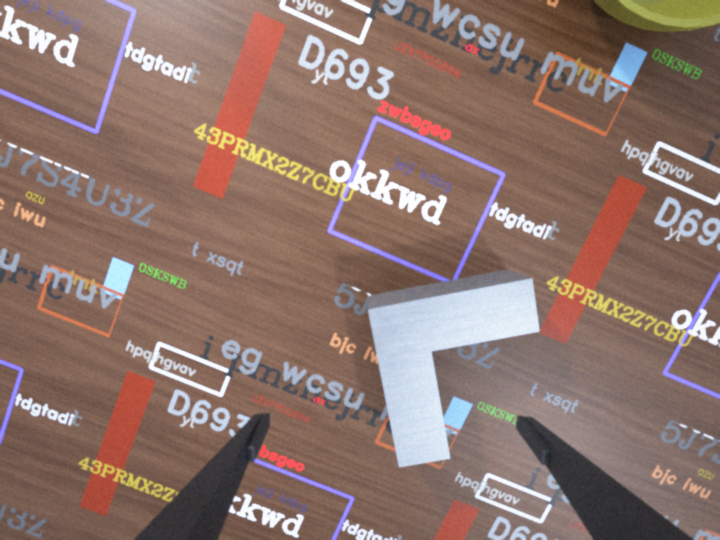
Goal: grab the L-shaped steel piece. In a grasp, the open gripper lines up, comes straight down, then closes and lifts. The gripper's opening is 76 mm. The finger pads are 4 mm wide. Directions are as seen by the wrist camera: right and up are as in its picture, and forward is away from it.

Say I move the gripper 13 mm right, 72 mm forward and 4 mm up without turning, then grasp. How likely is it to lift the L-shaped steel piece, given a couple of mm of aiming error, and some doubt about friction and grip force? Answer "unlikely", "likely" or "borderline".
likely

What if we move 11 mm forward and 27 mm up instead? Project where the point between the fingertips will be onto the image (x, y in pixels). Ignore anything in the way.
(390, 327)

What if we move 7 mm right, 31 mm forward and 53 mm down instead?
(404, 523)

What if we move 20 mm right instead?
(456, 420)

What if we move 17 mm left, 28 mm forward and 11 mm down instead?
(343, 419)
